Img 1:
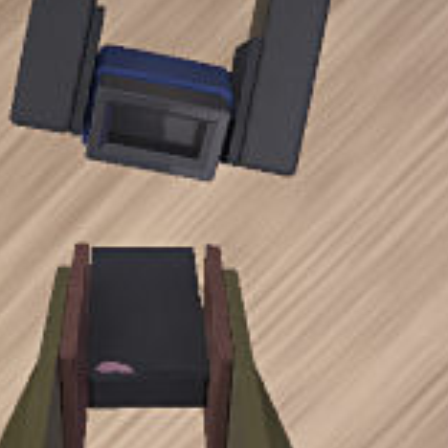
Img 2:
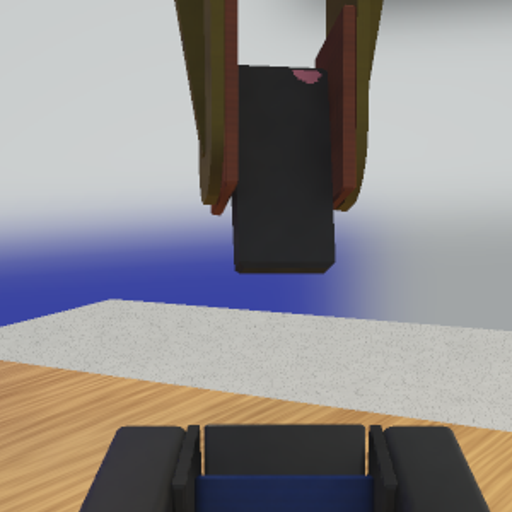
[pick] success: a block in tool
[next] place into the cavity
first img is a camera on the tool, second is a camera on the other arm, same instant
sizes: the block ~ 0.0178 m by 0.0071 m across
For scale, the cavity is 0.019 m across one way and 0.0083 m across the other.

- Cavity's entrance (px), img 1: [157, 136]
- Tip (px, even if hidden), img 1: [142, 261]
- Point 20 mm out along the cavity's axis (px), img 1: [156, 179]
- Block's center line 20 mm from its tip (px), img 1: [145, 326]
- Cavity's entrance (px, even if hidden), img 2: [284, 427]
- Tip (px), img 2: [284, 271]
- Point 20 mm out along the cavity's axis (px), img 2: [284, 311]
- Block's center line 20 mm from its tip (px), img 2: [280, 163]
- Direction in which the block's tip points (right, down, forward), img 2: [0.04, 1.00, 0.02]
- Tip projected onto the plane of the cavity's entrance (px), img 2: [284, 430]
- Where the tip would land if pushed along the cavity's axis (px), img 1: [145, 186]
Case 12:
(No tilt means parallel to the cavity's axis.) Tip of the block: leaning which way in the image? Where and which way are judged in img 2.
Right
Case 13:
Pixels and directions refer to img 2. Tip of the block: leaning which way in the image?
Right
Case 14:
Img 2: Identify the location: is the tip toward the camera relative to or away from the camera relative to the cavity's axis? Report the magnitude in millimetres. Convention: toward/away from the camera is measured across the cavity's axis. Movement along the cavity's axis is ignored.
12 mm away
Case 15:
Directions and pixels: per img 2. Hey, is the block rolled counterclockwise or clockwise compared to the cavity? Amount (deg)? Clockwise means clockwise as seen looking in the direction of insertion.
10.8° counterclockwise
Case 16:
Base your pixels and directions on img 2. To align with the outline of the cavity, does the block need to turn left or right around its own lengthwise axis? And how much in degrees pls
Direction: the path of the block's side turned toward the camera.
10.8° left
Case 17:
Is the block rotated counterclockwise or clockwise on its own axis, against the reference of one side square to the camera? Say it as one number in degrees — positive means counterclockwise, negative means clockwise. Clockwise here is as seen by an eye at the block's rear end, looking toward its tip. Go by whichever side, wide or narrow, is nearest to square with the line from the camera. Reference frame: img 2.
11.4
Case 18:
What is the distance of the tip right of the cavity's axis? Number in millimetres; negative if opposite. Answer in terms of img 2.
0
